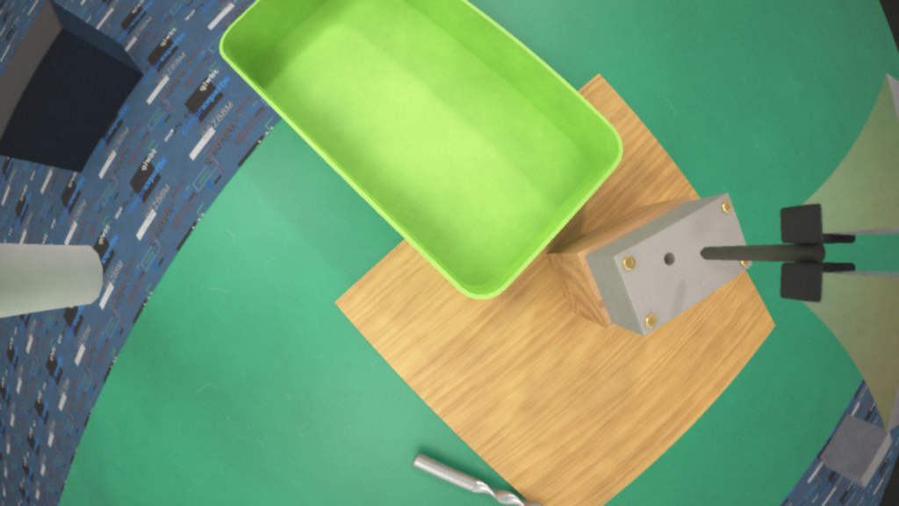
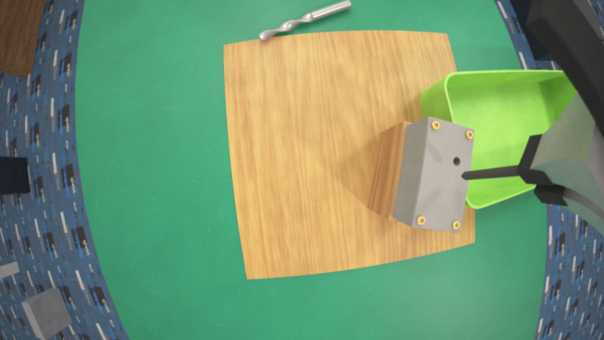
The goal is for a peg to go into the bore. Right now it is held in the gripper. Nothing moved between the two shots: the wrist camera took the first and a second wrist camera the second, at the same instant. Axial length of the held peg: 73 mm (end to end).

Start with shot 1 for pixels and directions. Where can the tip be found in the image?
[702, 253]
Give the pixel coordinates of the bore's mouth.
[669, 259]
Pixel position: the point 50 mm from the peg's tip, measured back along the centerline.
[773, 253]
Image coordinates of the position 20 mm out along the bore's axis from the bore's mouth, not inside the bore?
[693, 259]
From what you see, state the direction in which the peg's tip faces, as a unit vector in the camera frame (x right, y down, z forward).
[0.09, 0.00, 1.00]
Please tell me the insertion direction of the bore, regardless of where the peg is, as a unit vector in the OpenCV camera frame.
[0.00, 0.00, 1.00]
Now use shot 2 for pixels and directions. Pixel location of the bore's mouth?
[456, 161]
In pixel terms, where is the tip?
[462, 176]
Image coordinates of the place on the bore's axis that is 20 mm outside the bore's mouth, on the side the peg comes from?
[473, 160]
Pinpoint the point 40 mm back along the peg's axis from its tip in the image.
[505, 171]
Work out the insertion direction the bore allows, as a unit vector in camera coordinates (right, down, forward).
[0.00, 0.00, 1.00]
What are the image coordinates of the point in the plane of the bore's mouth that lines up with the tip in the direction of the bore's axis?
[452, 175]
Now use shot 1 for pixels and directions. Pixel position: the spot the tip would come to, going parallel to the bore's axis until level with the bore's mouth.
[687, 253]
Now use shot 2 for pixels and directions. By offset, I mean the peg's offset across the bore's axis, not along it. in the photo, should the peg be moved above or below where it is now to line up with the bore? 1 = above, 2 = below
1
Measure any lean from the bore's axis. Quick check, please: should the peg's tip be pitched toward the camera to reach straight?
No
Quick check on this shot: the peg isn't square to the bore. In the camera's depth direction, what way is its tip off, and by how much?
Toward the camera, 3°
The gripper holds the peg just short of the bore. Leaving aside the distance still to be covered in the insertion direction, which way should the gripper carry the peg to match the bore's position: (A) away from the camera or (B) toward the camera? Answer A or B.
A
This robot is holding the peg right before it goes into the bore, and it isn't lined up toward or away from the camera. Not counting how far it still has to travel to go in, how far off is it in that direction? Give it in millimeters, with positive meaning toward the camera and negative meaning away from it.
+4 mm
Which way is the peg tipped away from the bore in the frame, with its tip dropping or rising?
dropping
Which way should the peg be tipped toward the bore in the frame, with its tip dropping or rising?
rising
